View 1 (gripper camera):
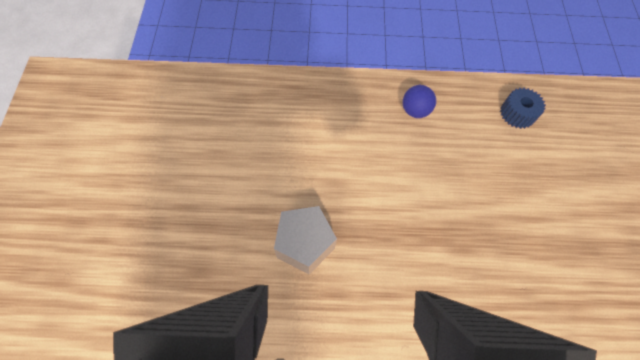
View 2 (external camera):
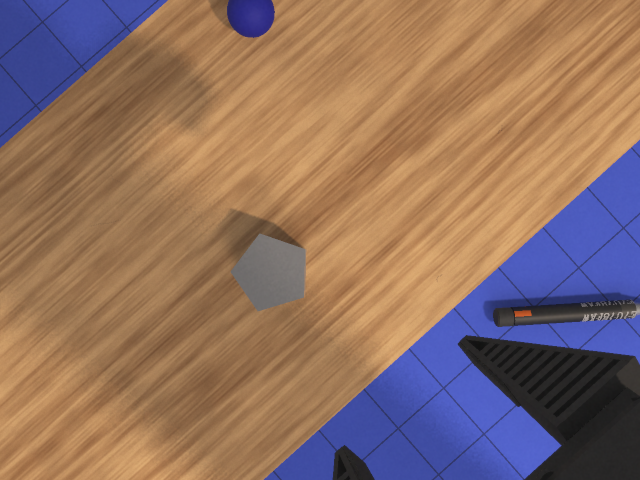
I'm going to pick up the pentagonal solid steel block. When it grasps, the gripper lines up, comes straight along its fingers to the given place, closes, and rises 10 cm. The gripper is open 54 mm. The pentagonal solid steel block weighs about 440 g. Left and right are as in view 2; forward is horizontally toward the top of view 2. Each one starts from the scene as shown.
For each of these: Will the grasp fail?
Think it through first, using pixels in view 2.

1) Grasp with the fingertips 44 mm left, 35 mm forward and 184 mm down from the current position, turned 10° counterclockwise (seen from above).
Open fingertips: (279, 312) and (327, 251)
Their height above the table: 11 mm
Way in: clear.
The fingers overlap it by 22 mm from their tips.
They meet a corner or a slope.
That's too steep for friction to hold.
Answer: Yes

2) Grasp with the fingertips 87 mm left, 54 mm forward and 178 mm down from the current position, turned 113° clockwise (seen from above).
Open fingertips: (229, 217) and (253, 291)
Their height above the table: 17 mm
Way in: a finger hits the pentagonal solid steel block at (246, 295).
Answer: Yes

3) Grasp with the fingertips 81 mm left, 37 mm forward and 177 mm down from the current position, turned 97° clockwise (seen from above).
Open fingertips: (227, 247) and (272, 311)
Their height above the table: 17 mm
Way in: clear.
The fingers overlap it by 16 mm from their tips.
Width at the pads: 38 mm
Once gripped, the pads press on it about 20° from head-on.
Weight: about 440 g
Center of mass: (273, 271)
The pads can hold that.
Answer: No
